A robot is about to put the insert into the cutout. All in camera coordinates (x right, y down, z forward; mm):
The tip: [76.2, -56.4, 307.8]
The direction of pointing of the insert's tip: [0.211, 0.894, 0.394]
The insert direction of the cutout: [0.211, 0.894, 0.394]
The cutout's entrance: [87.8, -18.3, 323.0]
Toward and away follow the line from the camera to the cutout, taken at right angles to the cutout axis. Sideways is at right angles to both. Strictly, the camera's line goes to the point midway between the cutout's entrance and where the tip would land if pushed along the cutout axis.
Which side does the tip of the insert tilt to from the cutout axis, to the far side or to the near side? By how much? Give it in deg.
0°

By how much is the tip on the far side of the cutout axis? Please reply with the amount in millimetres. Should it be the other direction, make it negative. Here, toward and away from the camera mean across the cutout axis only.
0.9

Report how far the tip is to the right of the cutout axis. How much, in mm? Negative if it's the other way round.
-2.9
